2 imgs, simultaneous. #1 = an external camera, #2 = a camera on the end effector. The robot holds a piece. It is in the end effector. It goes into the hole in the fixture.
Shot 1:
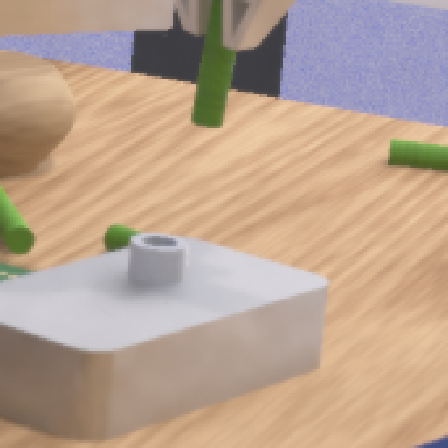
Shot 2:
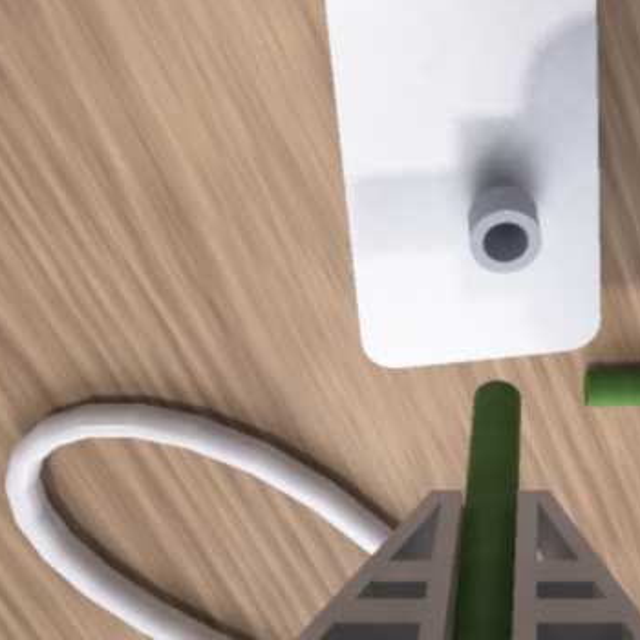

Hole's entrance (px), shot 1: x=159, y=241
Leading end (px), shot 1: x=206, y=122
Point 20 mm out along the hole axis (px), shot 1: x=169, y=135
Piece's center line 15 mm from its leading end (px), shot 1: x=221, y=43
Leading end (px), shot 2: x=497, y=399
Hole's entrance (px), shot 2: x=505, y=242
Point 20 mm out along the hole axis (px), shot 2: x=516, y=338
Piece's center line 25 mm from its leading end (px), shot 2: x=486, y=597
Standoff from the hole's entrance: 21.9 mm
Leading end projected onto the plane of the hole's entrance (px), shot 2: x=489, y=285
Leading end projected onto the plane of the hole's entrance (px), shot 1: x=195, y=238
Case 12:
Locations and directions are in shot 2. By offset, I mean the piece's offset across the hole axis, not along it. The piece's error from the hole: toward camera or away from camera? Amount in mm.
Away from camera, 7.1 mm.
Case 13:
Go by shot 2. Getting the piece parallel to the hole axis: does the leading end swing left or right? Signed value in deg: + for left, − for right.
+6
